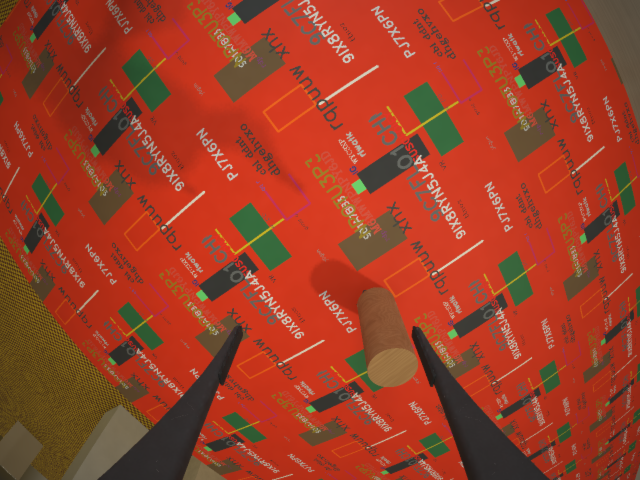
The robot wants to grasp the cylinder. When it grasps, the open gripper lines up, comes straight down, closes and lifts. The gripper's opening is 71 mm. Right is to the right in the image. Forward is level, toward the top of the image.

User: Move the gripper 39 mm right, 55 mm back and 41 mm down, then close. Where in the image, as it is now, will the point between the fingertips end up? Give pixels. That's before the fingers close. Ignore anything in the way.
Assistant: [391, 369]

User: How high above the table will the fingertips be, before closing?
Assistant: 78 mm

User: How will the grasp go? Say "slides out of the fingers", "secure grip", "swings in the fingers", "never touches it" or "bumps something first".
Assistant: secure grip

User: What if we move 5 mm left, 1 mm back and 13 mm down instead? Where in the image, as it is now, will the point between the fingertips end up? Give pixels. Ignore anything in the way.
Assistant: [315, 318]

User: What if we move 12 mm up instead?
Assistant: [327, 350]

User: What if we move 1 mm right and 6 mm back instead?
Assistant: [329, 344]

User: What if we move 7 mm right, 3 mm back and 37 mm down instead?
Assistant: [340, 296]
